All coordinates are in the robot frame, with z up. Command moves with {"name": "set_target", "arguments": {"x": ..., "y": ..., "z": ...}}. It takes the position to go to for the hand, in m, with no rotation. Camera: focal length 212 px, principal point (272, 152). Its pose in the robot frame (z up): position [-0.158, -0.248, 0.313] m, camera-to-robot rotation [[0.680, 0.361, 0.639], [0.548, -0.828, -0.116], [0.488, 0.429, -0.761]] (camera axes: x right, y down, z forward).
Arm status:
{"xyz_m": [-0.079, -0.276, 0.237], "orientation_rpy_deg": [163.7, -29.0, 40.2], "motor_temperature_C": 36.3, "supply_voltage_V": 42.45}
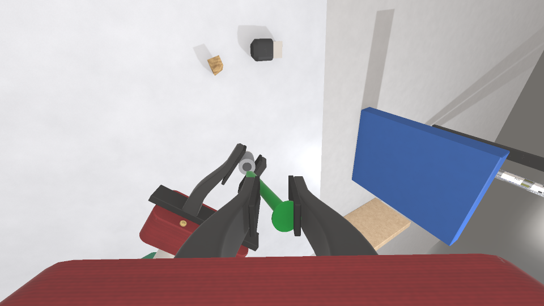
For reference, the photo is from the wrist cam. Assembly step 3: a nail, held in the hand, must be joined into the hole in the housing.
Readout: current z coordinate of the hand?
0.237 m
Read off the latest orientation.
[163.7, -29.0, 40.2]
